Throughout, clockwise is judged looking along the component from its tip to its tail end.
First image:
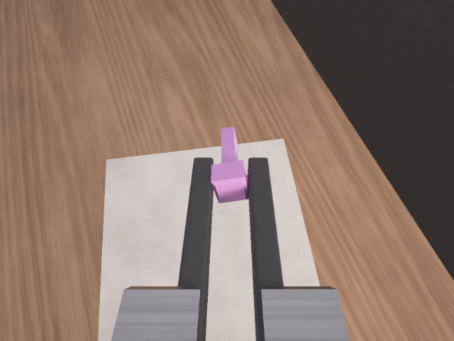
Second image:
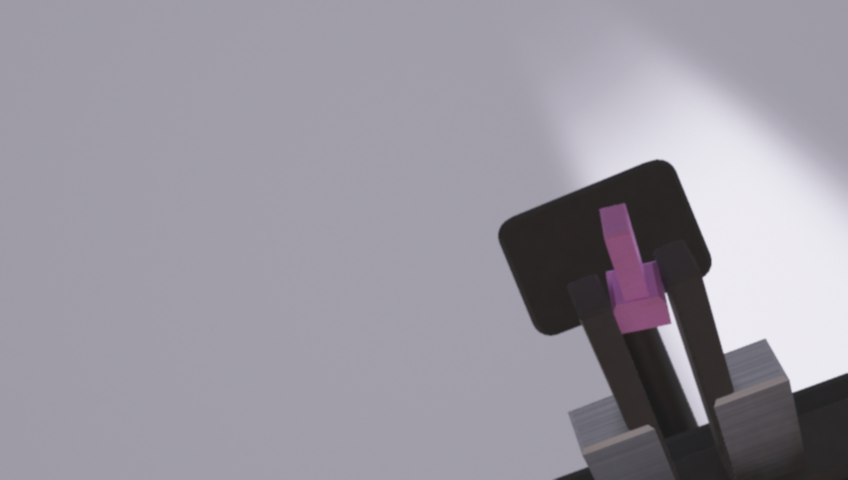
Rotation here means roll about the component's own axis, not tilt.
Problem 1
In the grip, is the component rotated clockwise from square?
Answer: Yes
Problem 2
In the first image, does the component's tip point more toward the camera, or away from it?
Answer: Away
